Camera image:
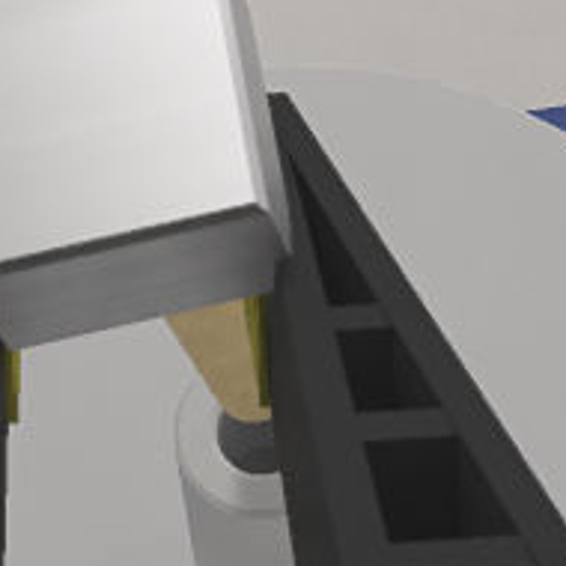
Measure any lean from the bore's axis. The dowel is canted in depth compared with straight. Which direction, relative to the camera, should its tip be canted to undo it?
Toward the camera
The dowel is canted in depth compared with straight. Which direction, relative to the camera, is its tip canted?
Away from the camera
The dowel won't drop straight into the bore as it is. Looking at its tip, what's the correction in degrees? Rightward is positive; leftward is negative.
-8.4°
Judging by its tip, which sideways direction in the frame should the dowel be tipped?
Left
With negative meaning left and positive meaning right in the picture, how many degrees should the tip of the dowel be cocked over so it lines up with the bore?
-8.4°
